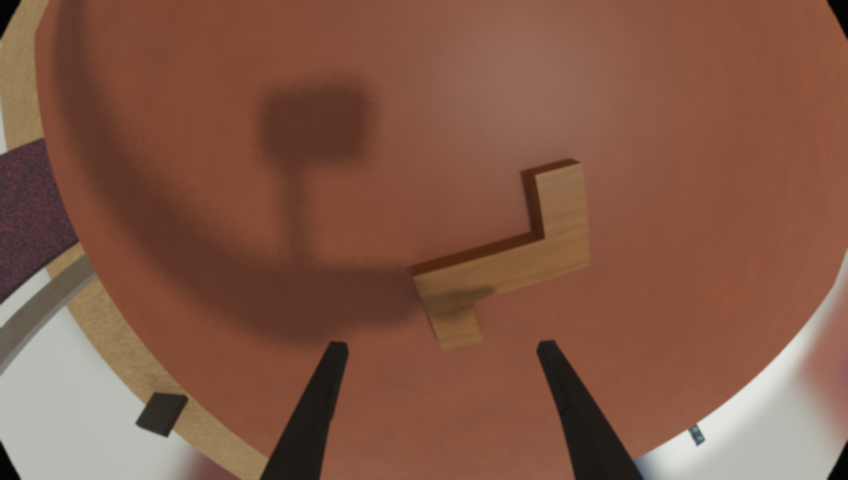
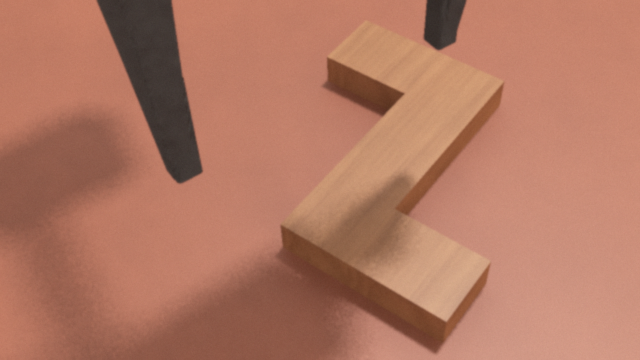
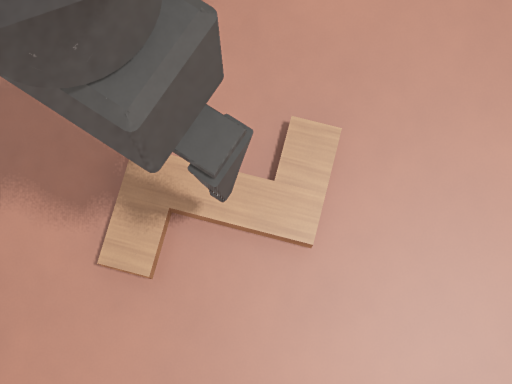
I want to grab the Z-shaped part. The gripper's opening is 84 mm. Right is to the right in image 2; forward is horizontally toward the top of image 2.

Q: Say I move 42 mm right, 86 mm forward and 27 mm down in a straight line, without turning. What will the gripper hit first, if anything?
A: Nothing
